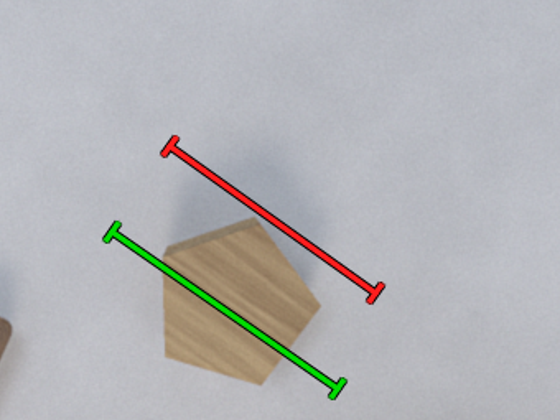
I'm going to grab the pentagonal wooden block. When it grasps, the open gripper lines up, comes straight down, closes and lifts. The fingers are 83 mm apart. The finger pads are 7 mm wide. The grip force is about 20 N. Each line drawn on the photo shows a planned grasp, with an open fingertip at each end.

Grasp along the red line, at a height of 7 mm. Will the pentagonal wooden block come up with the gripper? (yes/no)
no
